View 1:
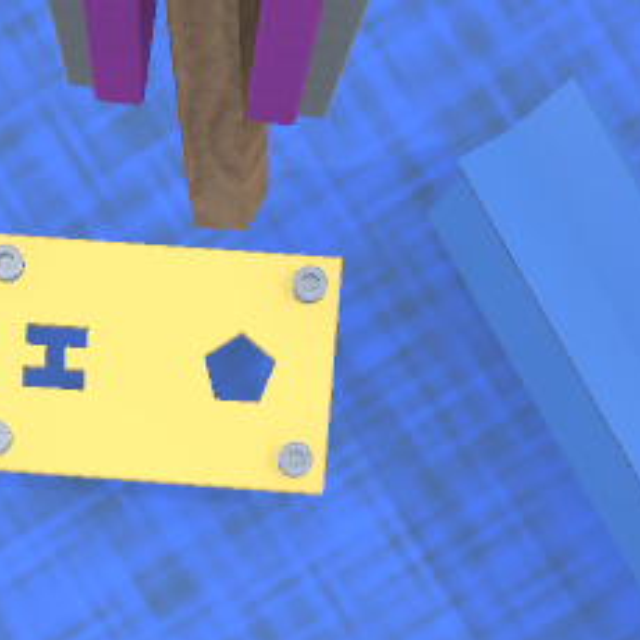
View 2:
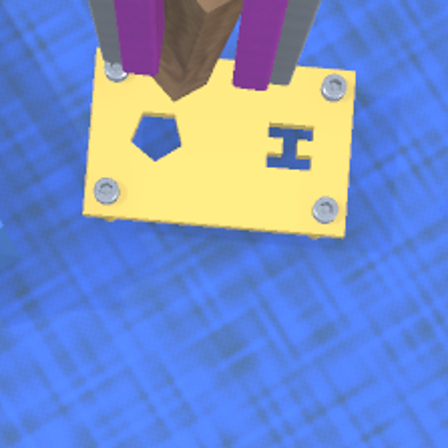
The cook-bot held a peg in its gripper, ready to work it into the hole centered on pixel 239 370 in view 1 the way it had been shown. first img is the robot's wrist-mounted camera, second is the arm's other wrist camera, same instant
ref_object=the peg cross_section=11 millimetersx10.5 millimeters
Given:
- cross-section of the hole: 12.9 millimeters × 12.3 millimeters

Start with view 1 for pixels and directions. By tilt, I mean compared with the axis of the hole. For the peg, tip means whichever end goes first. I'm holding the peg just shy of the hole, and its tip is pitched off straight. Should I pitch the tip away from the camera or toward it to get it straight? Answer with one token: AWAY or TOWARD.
AWAY
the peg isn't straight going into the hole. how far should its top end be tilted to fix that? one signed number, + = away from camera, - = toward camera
-16°
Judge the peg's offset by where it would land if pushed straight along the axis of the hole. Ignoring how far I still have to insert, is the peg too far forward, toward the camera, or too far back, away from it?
It's too far back.
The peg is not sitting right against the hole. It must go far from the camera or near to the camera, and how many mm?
Near to the camera, by 10.2 mm.
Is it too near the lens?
No
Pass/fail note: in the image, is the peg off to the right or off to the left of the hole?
Off to the left
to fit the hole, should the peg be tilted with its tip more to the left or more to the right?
left
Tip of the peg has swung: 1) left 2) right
2
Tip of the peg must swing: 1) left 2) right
1
